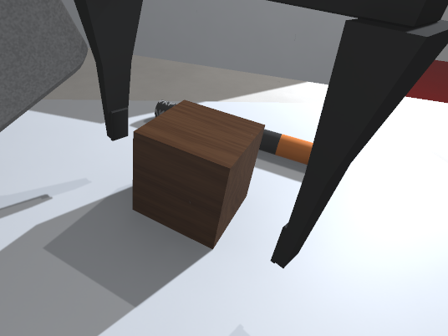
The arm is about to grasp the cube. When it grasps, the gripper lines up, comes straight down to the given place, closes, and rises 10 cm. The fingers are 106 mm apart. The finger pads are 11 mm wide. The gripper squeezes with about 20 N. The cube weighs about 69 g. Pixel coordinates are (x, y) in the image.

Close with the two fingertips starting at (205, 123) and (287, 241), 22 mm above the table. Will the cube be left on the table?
Yes.
